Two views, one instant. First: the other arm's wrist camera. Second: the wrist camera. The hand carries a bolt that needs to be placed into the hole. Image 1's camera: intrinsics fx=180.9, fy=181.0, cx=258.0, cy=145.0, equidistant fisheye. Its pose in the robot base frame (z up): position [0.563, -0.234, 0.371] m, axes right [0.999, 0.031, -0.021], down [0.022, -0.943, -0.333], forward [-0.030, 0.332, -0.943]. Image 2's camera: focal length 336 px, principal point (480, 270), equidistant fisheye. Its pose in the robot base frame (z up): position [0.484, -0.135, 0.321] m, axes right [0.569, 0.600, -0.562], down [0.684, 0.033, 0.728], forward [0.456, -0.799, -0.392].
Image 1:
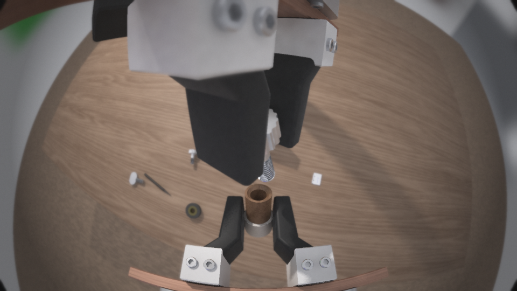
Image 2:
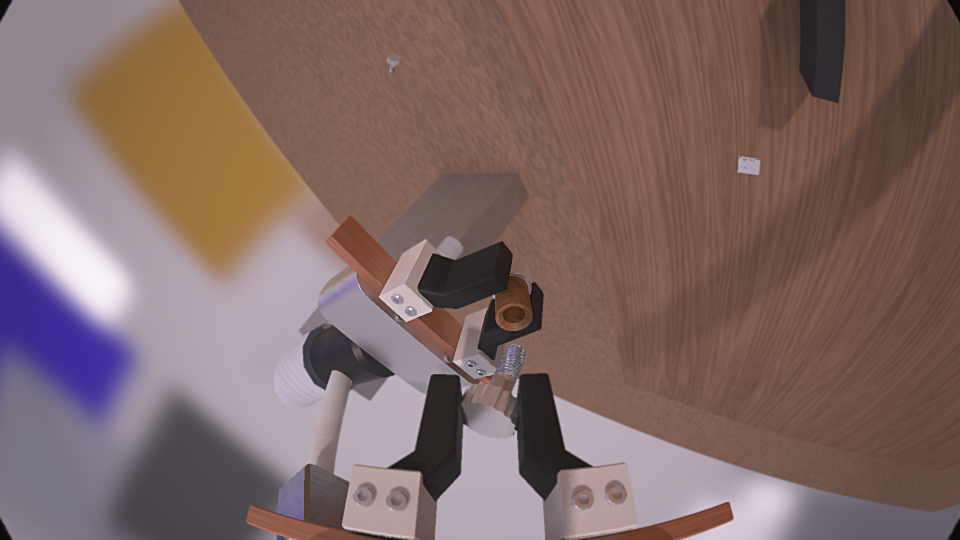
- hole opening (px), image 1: (258, 192)
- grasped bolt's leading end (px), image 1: (266, 175)
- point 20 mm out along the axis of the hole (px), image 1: (258, 159)
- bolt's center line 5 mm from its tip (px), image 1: (264, 168)
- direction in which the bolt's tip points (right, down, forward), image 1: [0.21, 0.69, 0.69]
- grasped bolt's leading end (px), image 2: (516, 351)
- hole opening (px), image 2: (514, 317)
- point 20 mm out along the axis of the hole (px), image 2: (517, 357)
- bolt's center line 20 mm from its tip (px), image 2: (497, 394)
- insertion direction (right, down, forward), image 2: [0.01, -0.56, 0.83]
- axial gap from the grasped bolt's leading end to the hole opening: 1.32 cm
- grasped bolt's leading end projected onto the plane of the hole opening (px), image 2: (514, 326)
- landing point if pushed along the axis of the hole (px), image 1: (265, 195)
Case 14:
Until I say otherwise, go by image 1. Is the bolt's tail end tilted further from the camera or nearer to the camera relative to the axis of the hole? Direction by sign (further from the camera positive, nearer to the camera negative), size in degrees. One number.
-17
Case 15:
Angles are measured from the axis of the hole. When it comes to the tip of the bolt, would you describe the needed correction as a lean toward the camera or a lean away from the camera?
Toward
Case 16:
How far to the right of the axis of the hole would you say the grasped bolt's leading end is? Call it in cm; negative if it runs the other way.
0.38
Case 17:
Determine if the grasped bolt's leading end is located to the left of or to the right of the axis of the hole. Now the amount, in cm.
right, 0.38 cm
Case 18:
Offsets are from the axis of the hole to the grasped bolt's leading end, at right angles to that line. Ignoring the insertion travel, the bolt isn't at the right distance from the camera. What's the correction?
Move it farther from the camera.
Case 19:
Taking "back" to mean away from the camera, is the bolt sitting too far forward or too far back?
too far forward
